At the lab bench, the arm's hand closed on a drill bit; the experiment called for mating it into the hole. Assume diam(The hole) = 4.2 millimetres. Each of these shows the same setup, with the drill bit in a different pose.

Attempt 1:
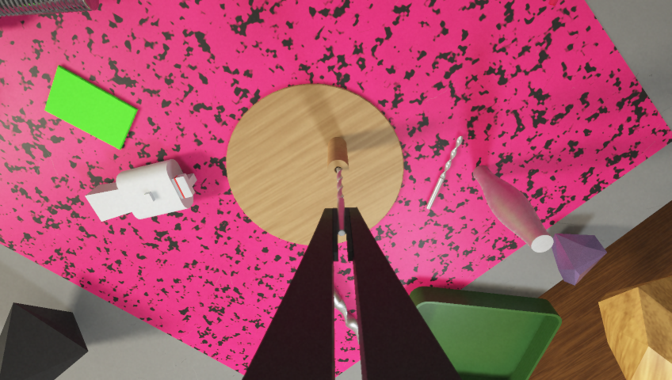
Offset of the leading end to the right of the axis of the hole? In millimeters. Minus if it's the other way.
+1.0
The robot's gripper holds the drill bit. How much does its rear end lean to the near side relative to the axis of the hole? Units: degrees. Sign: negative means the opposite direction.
-5
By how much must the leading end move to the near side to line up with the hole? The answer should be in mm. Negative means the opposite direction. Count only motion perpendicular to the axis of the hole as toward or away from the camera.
-0.7
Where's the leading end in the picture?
(339, 168)
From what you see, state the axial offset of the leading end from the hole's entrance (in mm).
0.2

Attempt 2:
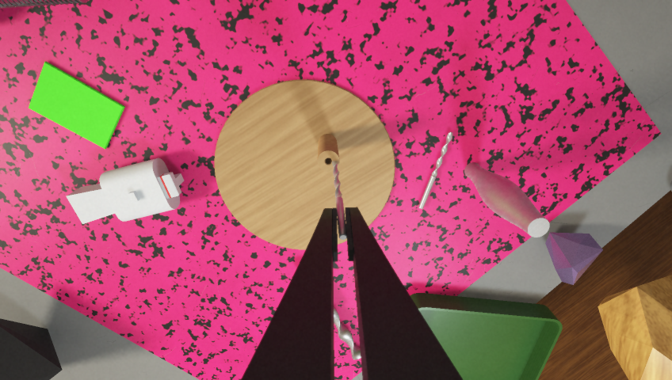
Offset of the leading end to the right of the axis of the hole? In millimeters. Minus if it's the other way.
+4.0
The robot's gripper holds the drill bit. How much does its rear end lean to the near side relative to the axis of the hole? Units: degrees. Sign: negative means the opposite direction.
-17
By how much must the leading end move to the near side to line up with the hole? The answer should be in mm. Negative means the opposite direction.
+0.7
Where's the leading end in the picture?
(335, 162)
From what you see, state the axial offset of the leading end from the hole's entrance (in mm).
0.5

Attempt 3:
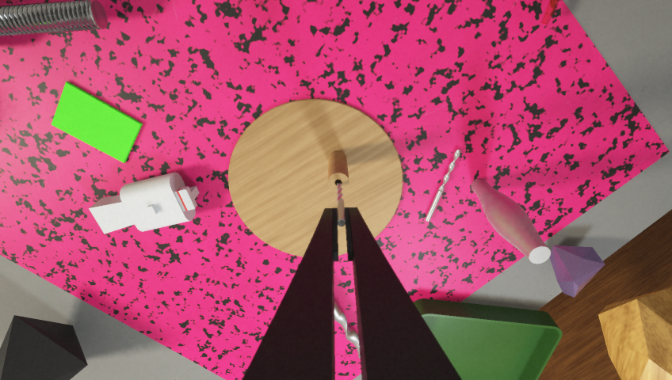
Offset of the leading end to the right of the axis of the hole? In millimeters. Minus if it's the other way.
+0.7
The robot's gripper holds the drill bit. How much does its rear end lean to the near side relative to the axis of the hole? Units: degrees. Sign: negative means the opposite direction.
+8
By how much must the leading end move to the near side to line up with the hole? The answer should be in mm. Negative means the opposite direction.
+1.1
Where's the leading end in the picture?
(339, 184)
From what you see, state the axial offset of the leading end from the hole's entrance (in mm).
0.3

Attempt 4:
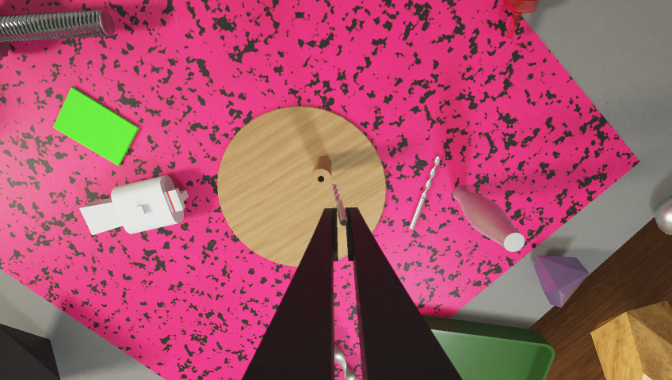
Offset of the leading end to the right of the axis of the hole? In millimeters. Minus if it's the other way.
+8.8
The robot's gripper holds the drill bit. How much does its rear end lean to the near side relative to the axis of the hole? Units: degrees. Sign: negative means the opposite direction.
0
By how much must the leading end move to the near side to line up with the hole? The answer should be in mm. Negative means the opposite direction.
+0.9
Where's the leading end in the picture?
(334, 185)
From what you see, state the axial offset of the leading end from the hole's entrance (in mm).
10.4

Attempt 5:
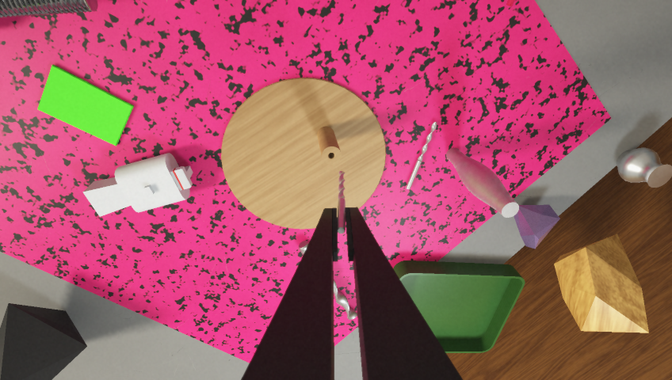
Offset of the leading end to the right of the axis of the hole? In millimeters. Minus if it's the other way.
+3.4
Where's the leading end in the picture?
(342, 172)
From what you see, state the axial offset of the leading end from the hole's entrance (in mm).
26.9

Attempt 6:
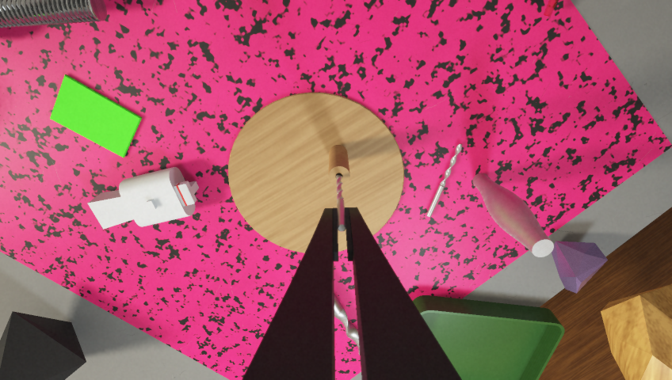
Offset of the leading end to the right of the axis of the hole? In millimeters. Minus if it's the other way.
0.0
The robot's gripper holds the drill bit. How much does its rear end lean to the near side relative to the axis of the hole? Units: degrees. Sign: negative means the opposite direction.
0
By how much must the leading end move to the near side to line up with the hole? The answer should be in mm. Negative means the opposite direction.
0.0
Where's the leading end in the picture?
(339, 176)
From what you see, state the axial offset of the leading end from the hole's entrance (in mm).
0.1

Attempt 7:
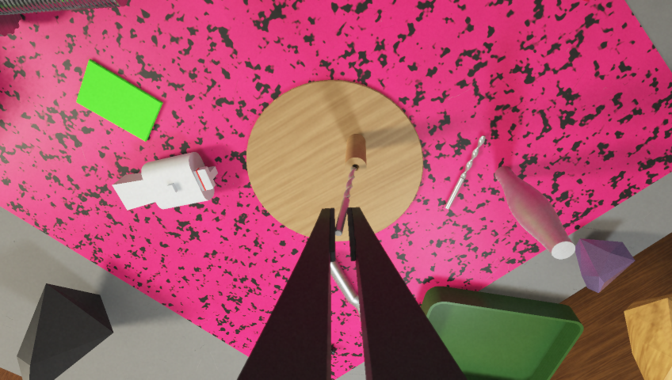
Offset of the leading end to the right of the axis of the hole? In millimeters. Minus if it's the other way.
-1.1
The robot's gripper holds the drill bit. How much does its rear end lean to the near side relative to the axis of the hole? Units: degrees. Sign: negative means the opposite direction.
-5
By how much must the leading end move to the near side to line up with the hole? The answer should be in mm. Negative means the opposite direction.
-0.1
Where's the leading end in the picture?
(353, 168)
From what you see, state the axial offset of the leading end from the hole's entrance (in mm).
1.2

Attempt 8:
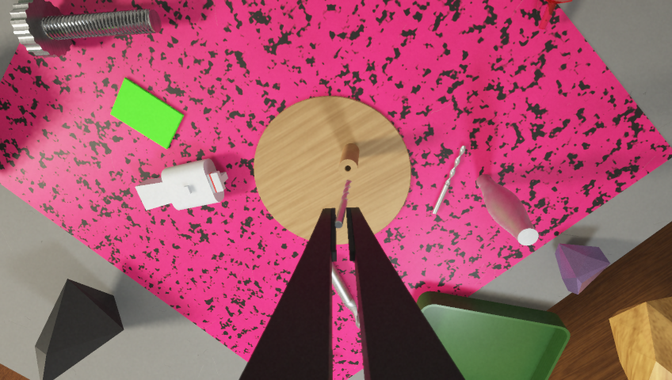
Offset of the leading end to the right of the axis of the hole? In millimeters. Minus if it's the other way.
+2.1
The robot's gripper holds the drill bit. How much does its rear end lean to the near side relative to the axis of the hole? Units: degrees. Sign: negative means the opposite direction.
+2
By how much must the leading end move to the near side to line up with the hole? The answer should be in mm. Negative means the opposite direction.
-2.2
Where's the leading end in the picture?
(349, 181)
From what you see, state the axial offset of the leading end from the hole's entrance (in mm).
29.4
